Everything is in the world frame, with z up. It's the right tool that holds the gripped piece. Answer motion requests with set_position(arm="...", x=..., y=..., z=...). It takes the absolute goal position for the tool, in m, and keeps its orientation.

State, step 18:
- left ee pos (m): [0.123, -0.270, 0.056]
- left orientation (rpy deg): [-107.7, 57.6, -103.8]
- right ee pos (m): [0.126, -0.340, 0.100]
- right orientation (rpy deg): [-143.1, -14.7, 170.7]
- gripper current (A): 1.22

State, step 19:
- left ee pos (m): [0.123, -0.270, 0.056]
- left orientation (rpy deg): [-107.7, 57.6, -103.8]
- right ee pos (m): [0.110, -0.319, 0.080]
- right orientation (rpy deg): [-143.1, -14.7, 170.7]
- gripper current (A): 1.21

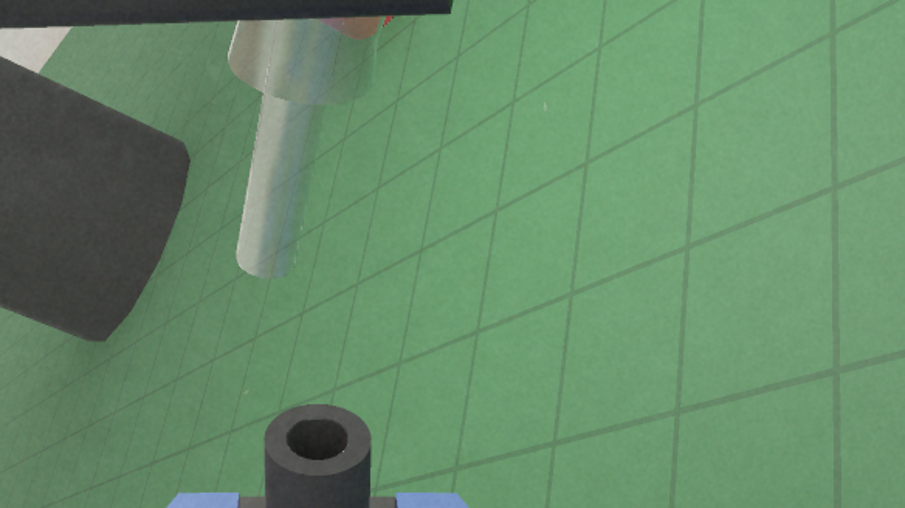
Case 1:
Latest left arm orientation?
[-107.7, 57.6, -103.8]
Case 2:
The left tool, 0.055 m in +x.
set_position(arm="left", x=0.178, y=-0.270, z=0.056)
